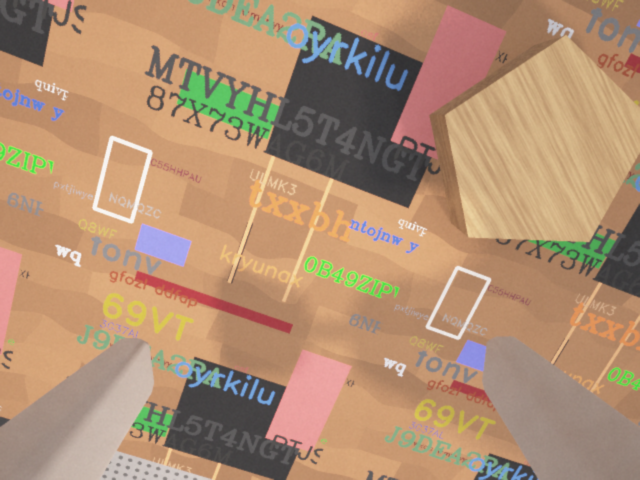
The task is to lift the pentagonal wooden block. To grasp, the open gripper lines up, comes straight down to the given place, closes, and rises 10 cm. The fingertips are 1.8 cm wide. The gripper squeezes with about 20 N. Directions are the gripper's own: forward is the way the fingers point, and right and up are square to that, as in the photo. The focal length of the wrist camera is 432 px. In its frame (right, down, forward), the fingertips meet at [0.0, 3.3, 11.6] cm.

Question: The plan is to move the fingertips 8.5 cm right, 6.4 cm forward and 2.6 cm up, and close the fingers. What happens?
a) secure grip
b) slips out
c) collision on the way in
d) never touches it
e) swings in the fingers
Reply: a

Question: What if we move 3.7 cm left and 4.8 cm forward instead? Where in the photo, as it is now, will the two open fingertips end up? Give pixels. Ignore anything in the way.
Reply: [98, 293] and [337, 292]

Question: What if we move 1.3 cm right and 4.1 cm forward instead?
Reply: [228, 300] and [476, 299]

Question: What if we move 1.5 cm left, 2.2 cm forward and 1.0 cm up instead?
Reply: [127, 297] and [414, 295]

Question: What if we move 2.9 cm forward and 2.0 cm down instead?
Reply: [188, 369] and [447, 368]

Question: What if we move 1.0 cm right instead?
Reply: [190, 363] and [522, 362]

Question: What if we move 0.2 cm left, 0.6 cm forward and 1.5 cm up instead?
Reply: [144, 301] and [472, 299]
